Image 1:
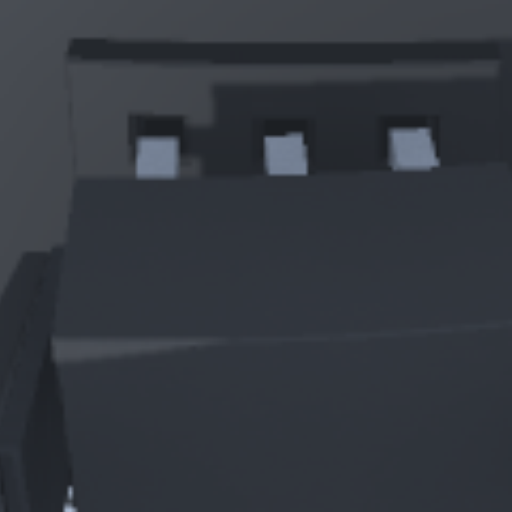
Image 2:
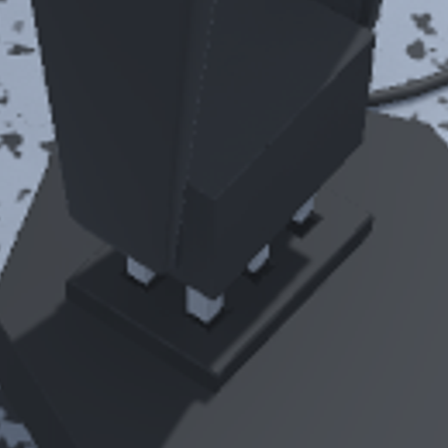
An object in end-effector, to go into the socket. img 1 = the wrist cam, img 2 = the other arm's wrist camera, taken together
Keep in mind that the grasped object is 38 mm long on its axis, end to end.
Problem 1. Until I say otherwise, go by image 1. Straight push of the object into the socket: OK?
No. Tilt the object's back end 4.4° left, pivoting on its leading end. Then slide it straight in.
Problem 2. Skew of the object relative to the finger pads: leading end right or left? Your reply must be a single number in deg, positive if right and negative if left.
-4.5
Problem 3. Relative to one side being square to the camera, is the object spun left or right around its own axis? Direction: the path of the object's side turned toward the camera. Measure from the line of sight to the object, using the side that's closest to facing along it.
right
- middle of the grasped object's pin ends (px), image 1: (285, 200)
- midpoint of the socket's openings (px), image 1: (284, 192)
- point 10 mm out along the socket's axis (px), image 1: (282, 248)
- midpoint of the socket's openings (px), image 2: (222, 245)
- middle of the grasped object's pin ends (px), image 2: (221, 240)
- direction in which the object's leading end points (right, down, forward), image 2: [0.05, 0.48, 0.87]
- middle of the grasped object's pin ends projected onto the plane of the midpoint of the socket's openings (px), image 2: (220, 245)
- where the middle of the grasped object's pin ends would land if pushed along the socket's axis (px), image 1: (285, 194)
